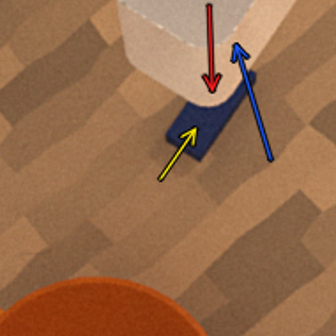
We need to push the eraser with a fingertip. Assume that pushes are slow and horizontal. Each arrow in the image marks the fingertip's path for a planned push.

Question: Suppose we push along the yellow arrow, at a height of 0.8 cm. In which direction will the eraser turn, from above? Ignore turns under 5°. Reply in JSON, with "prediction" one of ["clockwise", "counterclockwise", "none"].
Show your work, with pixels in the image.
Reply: The push goes from (160, 179) to (195, 129).
In the image, it goes mostly up.
The center of mass is at (211, 107).
The push's line passes through the center of mass.
Pushing up, through the center of mass, slides it with almost no turn.
Answer: {"prediction": "none"}
